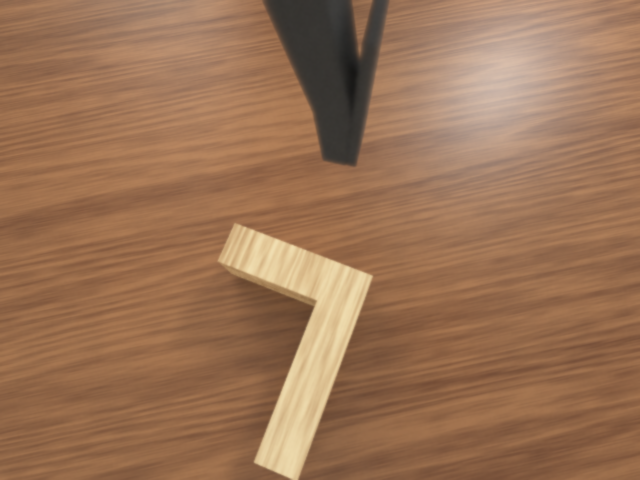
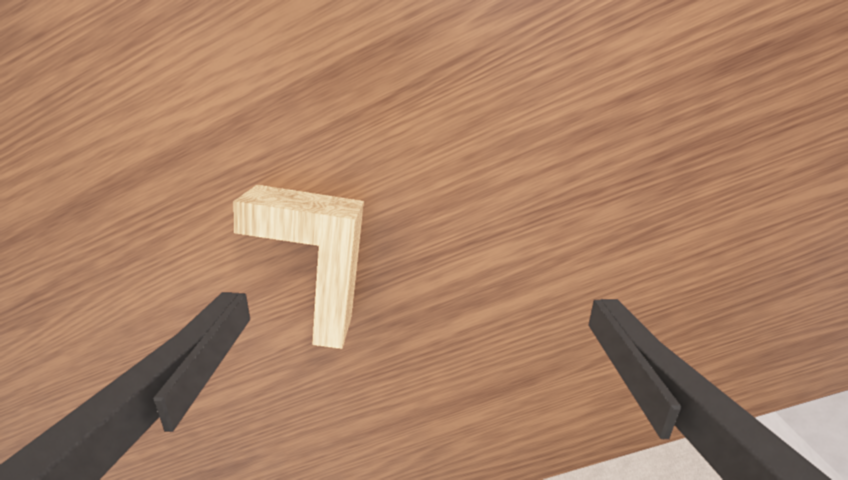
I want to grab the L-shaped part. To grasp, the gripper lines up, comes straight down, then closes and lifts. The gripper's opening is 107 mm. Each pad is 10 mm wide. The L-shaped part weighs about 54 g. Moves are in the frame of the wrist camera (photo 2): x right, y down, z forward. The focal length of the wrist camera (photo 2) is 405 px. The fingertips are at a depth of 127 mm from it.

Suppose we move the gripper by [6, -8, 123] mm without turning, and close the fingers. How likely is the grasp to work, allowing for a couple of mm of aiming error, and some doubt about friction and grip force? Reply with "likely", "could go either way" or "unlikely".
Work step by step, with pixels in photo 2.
Open fingertips: [344, 261] and [517, 264]
Their height above the table: 22 mm
Way in: a finger hits the L-shaped part at [338, 275].
Answer: unlikely
